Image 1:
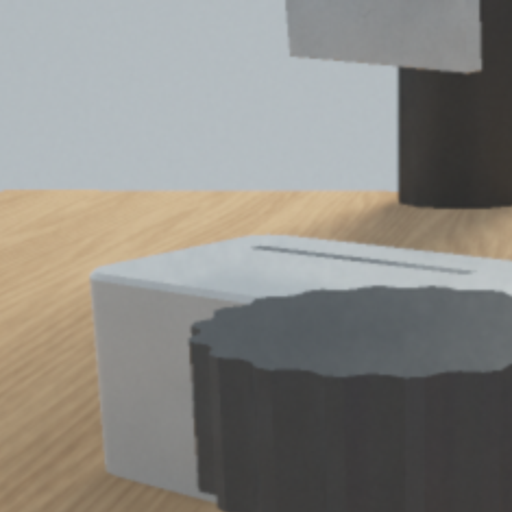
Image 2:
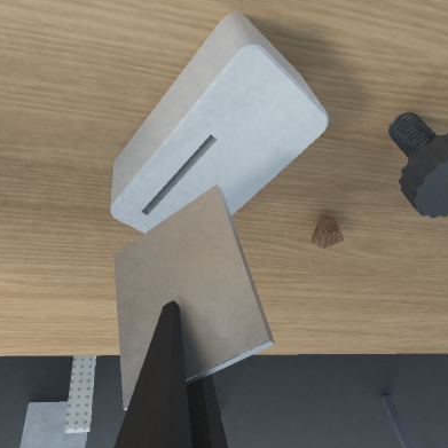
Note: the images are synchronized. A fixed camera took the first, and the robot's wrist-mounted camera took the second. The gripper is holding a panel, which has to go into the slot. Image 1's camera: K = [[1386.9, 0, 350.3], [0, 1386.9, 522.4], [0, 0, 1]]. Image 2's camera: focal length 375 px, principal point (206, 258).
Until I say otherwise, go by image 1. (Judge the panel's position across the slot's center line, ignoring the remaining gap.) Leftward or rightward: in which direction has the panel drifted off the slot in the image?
Rightward
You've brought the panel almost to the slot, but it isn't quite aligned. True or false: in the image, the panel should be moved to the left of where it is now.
True
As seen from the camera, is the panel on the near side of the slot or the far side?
far
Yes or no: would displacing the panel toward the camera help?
Yes
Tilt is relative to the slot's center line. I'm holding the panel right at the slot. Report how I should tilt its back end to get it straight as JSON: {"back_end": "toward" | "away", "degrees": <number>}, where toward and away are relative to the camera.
{"back_end": "away", "degrees": 5}
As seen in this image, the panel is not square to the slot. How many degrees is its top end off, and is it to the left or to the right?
3 degrees, to the left
